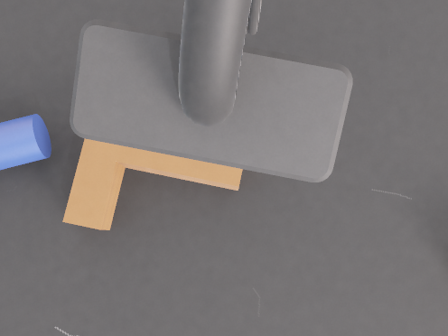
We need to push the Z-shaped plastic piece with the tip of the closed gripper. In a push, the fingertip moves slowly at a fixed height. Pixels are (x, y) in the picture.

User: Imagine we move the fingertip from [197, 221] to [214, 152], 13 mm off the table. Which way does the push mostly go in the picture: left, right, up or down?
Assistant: up

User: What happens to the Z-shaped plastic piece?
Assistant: It slides, and turns counterclockwise by about 25° (seen from above).
